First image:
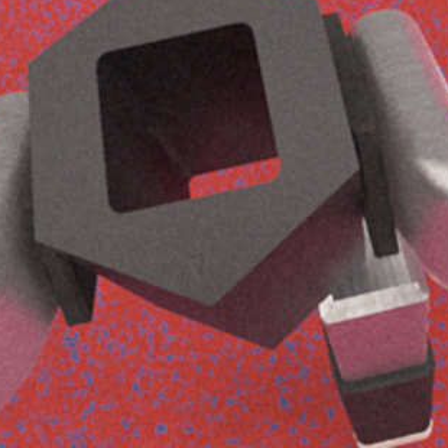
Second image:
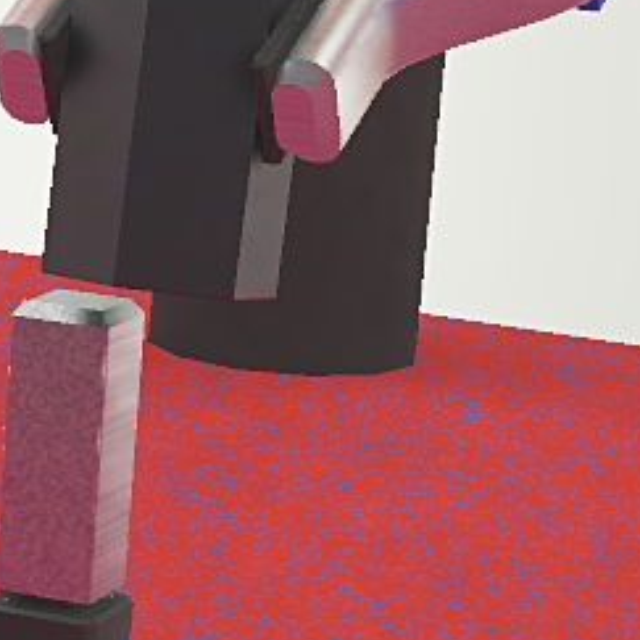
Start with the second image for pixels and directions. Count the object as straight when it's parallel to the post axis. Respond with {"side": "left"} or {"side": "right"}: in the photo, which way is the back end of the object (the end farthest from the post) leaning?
{"side": "right"}

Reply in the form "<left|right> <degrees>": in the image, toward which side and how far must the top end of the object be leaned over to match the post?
left 3

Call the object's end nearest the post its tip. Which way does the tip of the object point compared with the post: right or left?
Left

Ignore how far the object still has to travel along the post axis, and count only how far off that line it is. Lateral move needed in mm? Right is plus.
-9.2 mm

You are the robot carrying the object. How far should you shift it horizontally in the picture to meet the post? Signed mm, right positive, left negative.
-9.2 mm

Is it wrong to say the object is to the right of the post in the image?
No

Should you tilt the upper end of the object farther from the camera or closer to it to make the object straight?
closer

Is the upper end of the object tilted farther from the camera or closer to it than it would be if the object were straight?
farther

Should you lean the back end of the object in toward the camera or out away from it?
toward

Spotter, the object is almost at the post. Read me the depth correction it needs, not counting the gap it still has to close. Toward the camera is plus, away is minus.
-9.2 mm
